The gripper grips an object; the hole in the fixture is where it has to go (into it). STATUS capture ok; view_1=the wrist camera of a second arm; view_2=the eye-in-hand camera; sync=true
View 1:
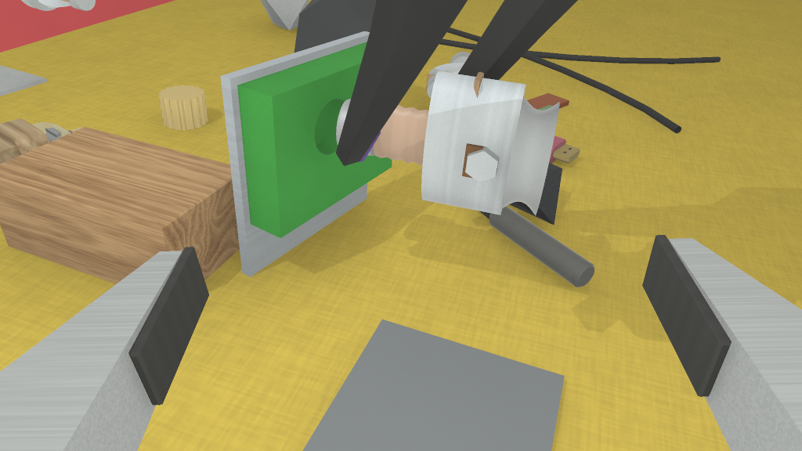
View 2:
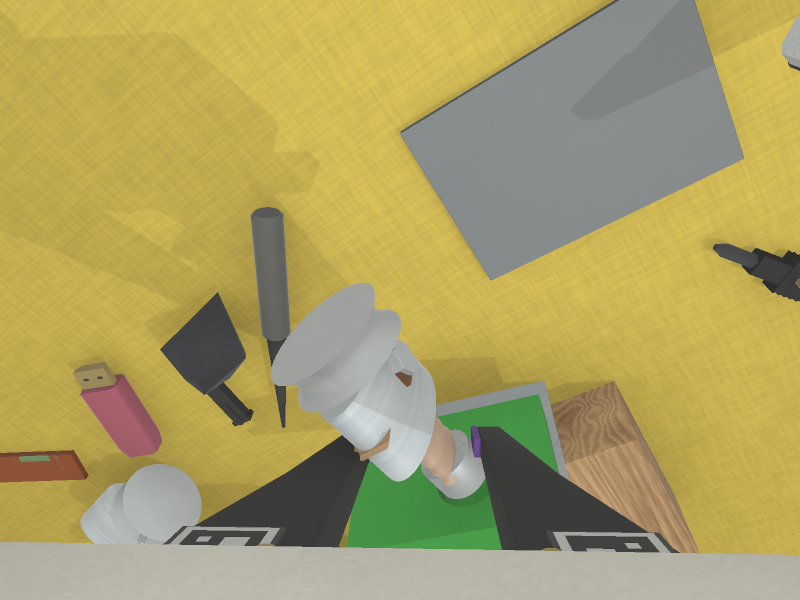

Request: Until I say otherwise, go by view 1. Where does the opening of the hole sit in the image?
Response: [333, 126]

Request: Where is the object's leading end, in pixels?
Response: [344, 124]

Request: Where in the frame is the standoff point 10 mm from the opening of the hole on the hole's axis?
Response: [356, 135]

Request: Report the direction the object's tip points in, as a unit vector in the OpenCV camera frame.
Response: [-0.96, -0.20, 0.18]

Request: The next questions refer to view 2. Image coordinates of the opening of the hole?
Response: [466, 480]

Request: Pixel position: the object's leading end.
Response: [465, 474]

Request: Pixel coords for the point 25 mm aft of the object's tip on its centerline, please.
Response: [417, 426]

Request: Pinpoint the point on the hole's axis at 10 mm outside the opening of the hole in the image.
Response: [457, 459]

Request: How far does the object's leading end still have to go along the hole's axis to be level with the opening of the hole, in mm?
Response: 6.0 mm

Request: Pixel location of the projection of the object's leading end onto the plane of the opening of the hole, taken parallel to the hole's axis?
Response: [470, 487]

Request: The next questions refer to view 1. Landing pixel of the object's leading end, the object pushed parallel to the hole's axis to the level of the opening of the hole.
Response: [330, 119]

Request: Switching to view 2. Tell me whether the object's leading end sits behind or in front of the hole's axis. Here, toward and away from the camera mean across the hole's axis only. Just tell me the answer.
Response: in front

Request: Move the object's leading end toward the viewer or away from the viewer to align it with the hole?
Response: away

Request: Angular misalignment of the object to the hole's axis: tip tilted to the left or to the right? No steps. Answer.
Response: right

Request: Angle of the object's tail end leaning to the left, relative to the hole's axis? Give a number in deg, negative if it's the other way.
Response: 17

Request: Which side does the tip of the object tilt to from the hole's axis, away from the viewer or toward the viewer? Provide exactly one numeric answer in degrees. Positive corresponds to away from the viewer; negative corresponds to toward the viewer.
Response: -5

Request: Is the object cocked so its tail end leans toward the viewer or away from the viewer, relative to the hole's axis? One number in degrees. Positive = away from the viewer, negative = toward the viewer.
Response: 5

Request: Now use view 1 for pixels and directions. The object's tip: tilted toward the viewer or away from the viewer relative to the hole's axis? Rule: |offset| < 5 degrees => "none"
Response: toward

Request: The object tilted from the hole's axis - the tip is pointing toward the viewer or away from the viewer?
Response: toward
